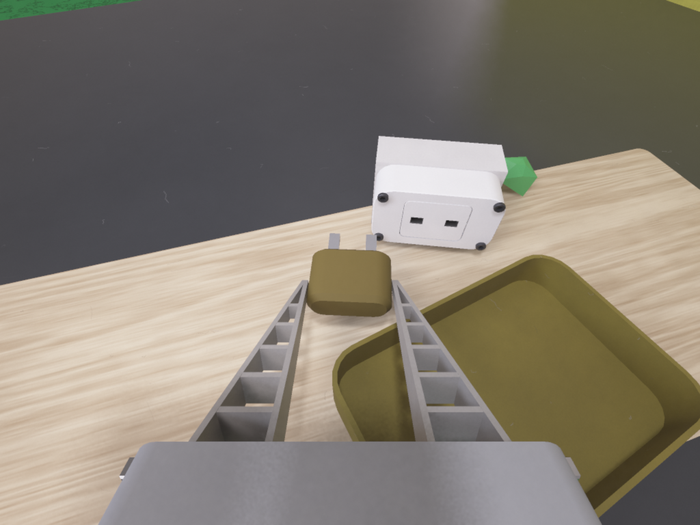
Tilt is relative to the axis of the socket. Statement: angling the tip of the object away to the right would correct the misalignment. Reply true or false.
true
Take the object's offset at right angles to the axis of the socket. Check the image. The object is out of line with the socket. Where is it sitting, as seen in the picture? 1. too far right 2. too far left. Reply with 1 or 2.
2
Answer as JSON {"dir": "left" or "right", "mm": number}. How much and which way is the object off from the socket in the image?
{"dir": "left", "mm": 49.5}
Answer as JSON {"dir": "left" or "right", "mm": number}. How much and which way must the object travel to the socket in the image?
{"dir": "right", "mm": 49.5}
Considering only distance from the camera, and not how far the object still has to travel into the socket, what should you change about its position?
Move it farther from the camera
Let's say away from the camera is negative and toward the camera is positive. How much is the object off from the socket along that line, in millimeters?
+5.4 mm
